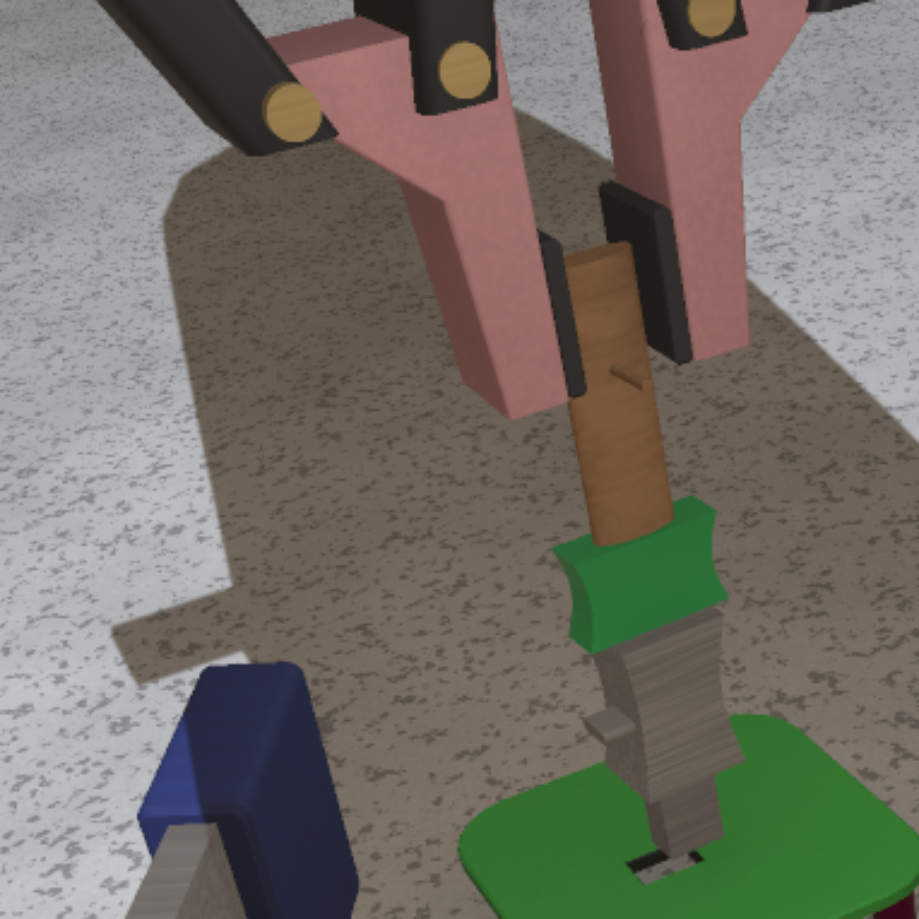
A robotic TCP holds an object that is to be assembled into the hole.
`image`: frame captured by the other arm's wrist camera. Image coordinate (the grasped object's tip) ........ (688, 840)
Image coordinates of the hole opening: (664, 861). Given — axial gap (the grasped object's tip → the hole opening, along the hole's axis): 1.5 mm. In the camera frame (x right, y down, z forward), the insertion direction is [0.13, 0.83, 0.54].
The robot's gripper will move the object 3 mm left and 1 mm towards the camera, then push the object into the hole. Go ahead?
No. Twist the object 4° clockwise, as seen from its top. Then make that move, and slide it straight in.

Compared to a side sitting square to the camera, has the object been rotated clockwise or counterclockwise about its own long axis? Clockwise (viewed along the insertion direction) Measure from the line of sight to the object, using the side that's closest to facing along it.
counterclockwise

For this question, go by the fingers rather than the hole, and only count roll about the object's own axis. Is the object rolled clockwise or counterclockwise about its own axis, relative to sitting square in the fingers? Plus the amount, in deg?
4° counterclockwise

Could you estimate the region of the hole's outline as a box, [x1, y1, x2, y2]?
[627, 839, 702, 883]

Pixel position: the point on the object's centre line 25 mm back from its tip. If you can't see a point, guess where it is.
(656, 655)

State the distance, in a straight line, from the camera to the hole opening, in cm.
21.9 cm

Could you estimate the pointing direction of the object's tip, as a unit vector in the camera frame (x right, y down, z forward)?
[0.13, 0.83, 0.54]

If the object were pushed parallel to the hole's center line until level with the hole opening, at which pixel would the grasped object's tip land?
(690, 850)

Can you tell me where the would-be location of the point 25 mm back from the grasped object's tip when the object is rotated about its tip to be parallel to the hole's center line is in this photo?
(656, 655)
